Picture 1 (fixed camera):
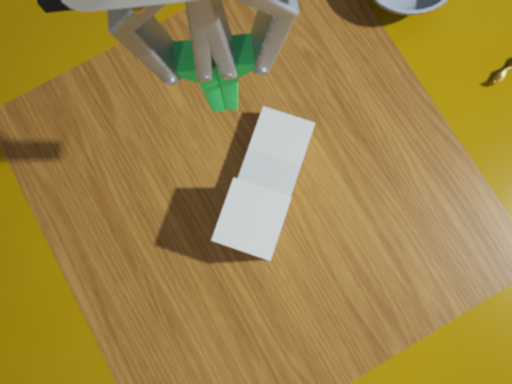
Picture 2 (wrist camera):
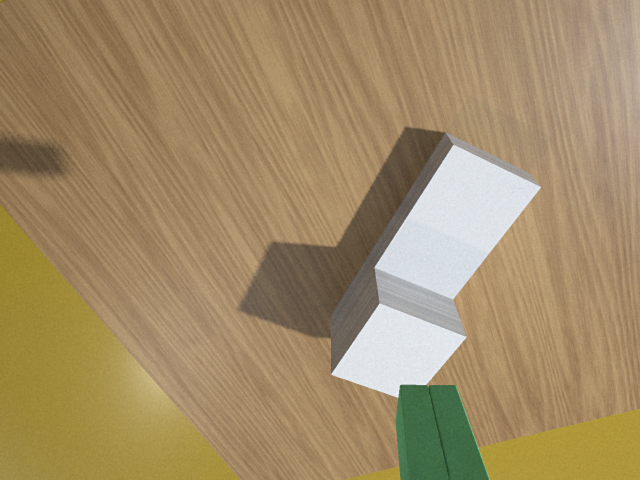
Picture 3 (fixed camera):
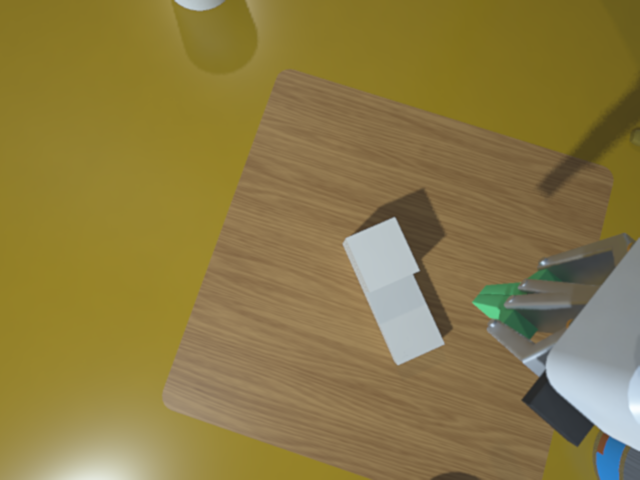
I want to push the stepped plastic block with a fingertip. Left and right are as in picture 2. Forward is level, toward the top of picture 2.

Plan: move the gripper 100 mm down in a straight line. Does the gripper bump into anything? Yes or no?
No
